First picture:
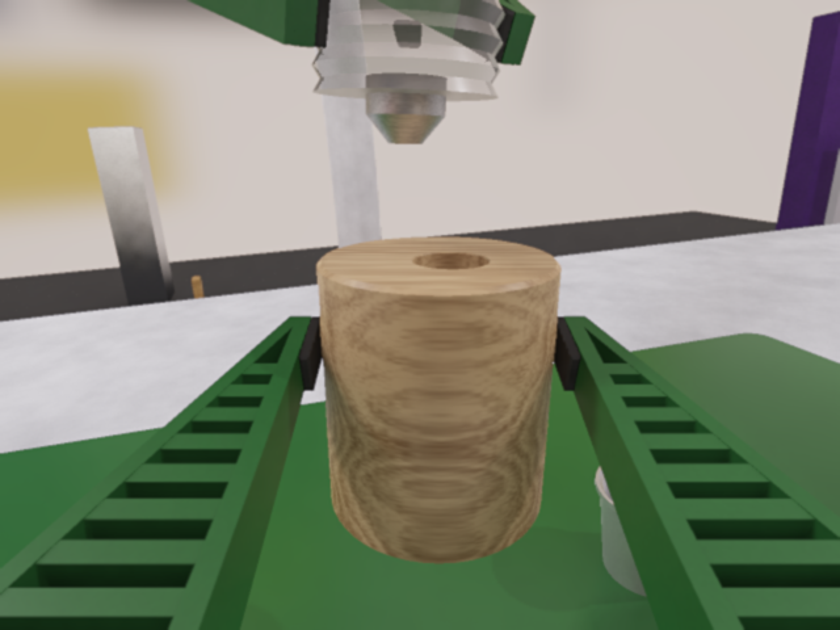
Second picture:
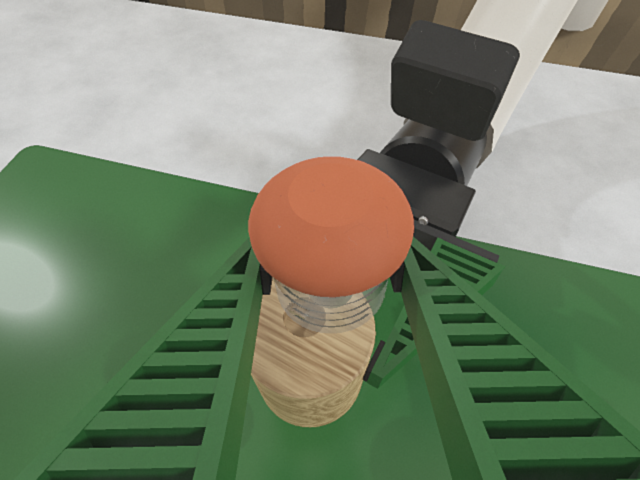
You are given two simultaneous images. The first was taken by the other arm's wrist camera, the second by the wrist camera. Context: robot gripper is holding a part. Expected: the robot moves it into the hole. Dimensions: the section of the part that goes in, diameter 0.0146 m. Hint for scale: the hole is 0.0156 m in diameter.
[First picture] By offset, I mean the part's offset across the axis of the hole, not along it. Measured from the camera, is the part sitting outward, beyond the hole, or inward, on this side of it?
Inward
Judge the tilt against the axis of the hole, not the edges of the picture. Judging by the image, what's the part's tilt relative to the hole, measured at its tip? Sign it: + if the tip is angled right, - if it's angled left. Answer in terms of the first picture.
-2°
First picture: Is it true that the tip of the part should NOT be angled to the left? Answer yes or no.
yes
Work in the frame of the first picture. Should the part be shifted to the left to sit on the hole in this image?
No
